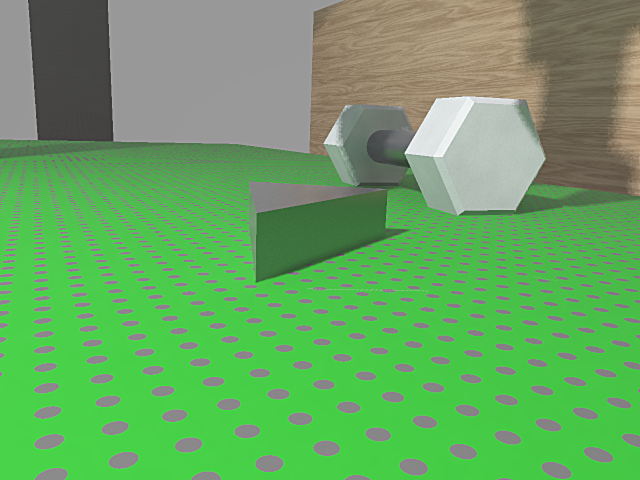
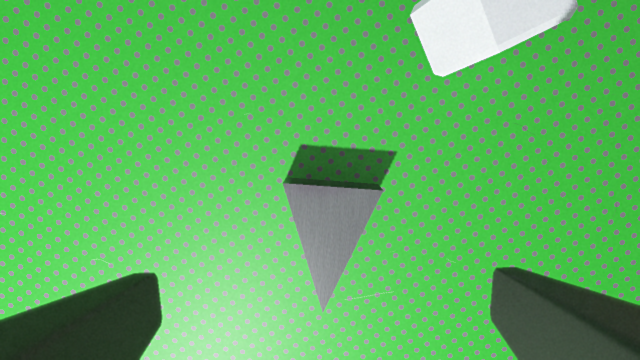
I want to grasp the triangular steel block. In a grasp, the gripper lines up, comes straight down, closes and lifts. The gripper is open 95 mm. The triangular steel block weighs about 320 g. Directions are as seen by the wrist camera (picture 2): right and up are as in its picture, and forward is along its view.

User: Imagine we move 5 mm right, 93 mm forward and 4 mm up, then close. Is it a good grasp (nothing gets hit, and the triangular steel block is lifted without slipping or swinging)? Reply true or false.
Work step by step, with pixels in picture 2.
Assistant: Open fingertips: (246, 233) and (416, 230)
Their height above the table: 22 mm
Way in: clear.
Between the pads: nothing. They close 3 mm short of it.
Answer: false

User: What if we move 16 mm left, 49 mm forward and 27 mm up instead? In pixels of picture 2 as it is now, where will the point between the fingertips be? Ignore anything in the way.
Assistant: (285, 194)

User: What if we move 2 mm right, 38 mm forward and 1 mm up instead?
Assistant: (329, 259)

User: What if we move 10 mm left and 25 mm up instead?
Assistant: (288, 209)

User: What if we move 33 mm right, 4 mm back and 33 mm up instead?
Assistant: (446, 180)

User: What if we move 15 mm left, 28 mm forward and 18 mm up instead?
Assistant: (282, 222)

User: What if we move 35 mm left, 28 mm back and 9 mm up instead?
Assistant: (156, 298)

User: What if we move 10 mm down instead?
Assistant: (325, 328)

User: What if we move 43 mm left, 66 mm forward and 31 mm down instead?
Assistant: (233, 313)
